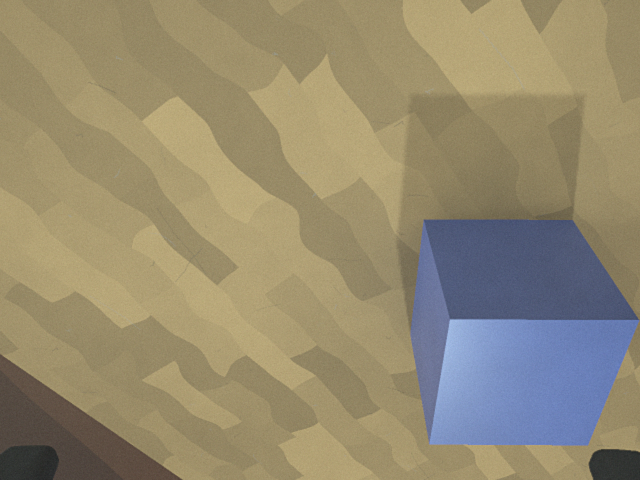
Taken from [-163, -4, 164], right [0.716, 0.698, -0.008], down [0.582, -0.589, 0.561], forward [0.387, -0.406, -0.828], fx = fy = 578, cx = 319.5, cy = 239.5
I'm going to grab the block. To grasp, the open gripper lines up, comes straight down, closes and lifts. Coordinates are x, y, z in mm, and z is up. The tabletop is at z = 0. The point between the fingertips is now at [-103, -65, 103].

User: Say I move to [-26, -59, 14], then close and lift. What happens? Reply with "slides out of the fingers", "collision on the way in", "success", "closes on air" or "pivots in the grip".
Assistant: success

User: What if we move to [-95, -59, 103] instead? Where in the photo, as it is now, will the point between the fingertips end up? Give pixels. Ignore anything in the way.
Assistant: [379, 461]

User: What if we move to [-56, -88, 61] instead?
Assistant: [386, 433]

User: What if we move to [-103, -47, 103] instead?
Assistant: [404, 405]
